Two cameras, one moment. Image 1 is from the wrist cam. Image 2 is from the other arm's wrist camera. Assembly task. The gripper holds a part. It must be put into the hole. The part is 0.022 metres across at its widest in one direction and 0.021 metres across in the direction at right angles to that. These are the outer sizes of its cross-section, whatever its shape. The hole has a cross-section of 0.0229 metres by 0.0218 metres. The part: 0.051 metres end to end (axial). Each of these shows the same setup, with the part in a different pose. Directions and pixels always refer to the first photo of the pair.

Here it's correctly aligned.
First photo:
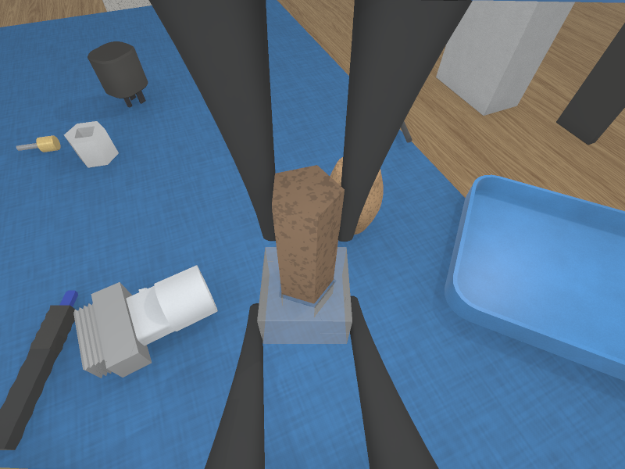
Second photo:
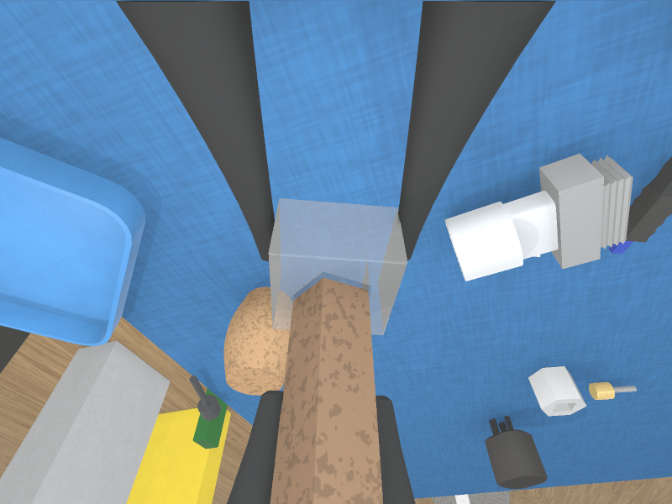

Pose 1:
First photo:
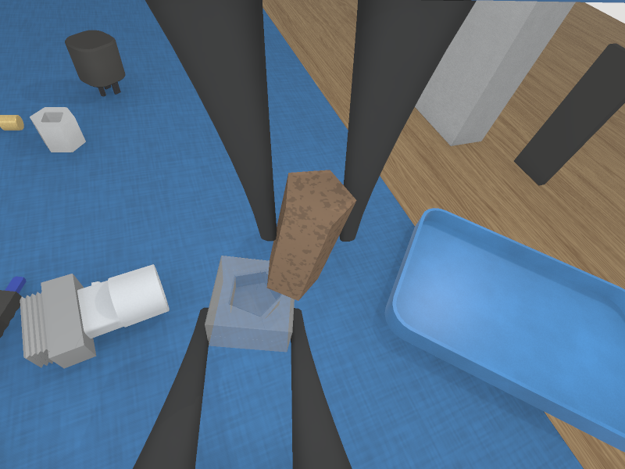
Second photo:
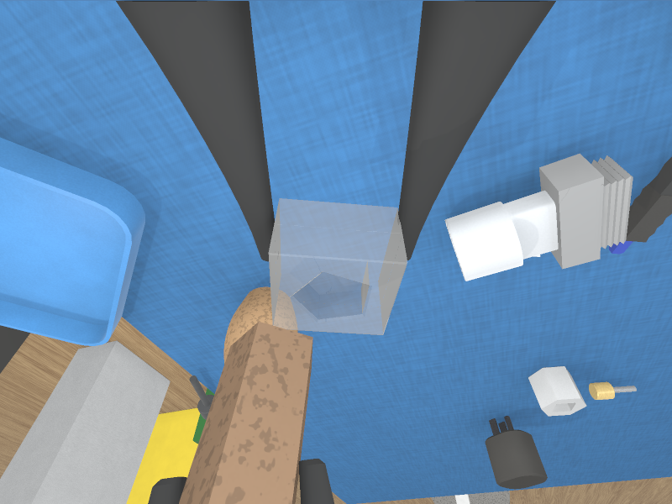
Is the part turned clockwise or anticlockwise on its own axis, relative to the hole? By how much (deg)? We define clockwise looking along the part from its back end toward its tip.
1° anticlockwise
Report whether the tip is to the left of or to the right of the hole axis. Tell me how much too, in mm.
14.6 mm right
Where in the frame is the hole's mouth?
(254, 291)
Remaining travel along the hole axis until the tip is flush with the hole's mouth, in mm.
17.9 mm

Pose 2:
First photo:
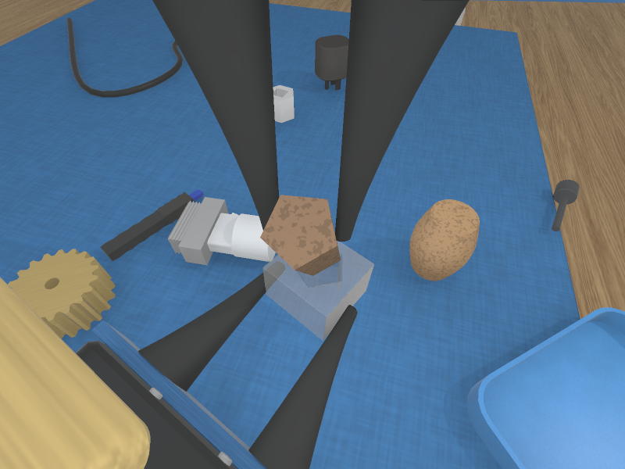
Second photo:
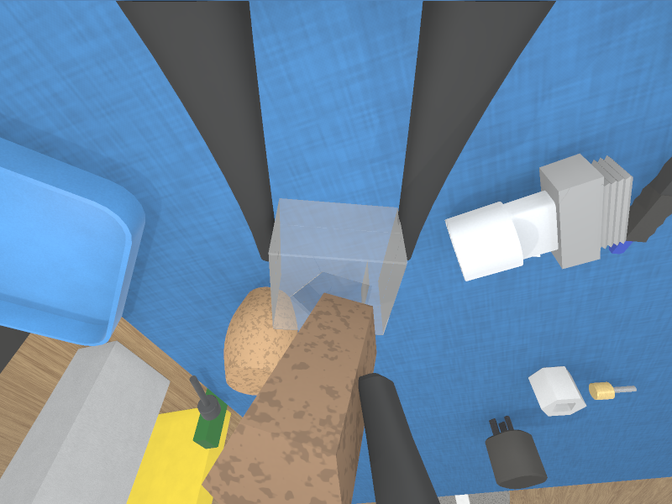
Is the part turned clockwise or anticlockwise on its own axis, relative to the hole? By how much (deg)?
14° anticlockwise
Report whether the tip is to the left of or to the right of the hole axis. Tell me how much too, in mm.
2.0 mm left
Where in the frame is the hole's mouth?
(319, 265)
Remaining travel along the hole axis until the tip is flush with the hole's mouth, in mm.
10.2 mm
